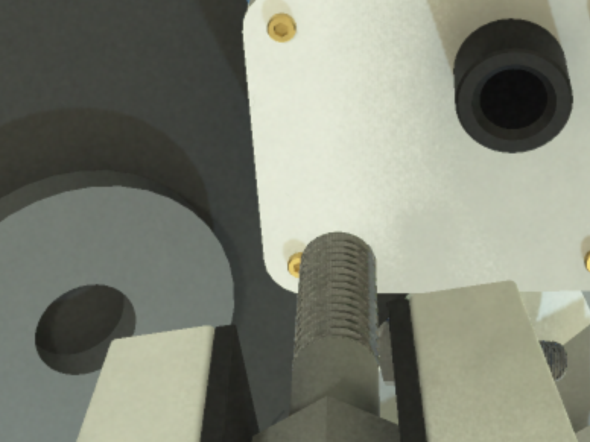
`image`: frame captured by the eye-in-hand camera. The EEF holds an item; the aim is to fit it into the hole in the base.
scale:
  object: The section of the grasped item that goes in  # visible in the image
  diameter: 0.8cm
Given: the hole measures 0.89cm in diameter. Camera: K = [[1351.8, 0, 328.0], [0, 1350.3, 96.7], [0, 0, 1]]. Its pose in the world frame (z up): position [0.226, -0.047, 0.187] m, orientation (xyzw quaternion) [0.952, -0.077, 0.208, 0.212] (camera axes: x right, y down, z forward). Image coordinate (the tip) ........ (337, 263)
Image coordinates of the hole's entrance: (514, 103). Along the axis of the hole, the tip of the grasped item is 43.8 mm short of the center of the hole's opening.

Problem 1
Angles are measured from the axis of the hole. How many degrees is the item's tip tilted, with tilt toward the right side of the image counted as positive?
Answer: -3°

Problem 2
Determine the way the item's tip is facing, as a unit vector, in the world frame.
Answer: [0.44, -0.03, -0.90]

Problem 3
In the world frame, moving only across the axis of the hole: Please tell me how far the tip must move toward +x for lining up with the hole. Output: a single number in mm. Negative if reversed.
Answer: 18

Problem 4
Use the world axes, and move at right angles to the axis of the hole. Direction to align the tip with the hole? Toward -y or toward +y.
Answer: -y

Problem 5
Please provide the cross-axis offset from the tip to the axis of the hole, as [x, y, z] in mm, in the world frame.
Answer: [17.7, -3.9, 9.9]

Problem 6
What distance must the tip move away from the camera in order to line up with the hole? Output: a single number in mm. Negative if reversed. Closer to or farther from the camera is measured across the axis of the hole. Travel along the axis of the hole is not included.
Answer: 4

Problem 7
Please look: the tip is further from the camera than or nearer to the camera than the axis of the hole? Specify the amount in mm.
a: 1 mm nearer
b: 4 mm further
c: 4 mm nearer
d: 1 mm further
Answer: c

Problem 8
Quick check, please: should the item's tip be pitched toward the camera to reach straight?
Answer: Yes

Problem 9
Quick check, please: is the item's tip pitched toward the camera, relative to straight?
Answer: No

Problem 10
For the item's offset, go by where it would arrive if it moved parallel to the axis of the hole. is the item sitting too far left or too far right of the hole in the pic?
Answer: too far left

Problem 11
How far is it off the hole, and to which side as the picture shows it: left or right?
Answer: 20 mm to the left

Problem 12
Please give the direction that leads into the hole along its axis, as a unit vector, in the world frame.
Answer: [0.49, 0.00, -0.87]
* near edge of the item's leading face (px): (336, 230)
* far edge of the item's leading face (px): (339, 295)
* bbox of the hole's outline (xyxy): [480, 72, 548, 132]
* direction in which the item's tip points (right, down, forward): [0.02, -0.41, 0.91]
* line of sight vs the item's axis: 31 degrees
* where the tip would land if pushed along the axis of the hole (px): (357, 80)
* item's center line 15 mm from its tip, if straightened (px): (328, 352)
